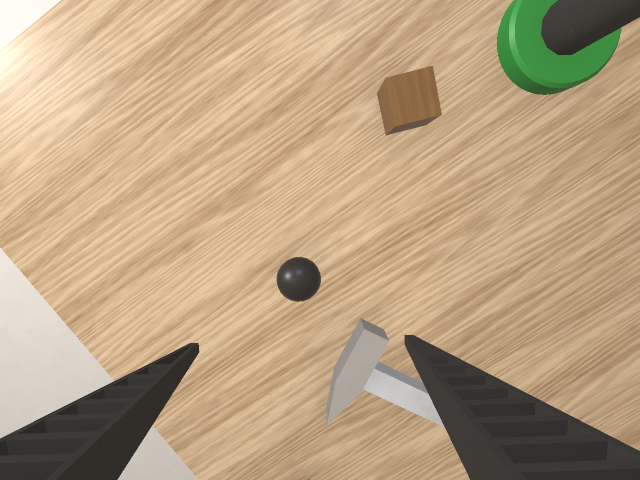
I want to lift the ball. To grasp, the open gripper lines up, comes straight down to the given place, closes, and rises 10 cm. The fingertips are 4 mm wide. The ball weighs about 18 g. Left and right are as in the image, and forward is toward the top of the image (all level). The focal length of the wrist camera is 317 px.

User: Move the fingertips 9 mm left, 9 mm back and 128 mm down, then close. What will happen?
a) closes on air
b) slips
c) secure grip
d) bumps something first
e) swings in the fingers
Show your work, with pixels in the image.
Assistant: Open fingertips: (246, 285) and (352, 281)
Their height above the table: 33 mm
Way in: clear.
The fingers overlap it by 5 mm from their tips.
They meet a corner or a slope.
That's too steep for friction to hold.
Answer: b

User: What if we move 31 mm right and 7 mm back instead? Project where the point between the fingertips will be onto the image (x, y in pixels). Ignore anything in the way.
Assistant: (373, 359)

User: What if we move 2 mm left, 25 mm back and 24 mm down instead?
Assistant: (301, 368)

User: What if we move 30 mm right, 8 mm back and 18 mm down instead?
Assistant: (364, 341)

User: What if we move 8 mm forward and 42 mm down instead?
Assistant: (305, 295)

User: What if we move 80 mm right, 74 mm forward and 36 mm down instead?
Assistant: (461, 174)

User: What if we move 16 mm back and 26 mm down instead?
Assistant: (304, 350)

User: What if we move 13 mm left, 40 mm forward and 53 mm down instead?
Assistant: (284, 235)
